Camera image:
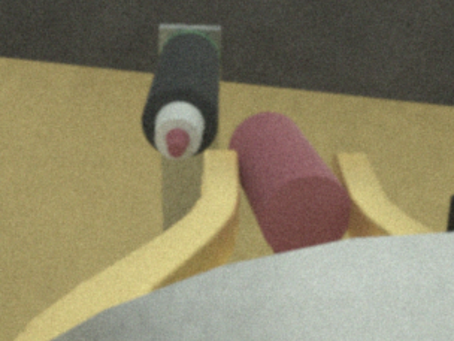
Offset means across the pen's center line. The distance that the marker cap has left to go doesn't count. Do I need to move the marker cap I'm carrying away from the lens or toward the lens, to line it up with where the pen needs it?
I need to move it away from the lens.
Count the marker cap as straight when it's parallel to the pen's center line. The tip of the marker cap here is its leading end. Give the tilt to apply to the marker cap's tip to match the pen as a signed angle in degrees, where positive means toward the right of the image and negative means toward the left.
+10°
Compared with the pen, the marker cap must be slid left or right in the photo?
Left
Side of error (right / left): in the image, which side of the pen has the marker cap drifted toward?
Right
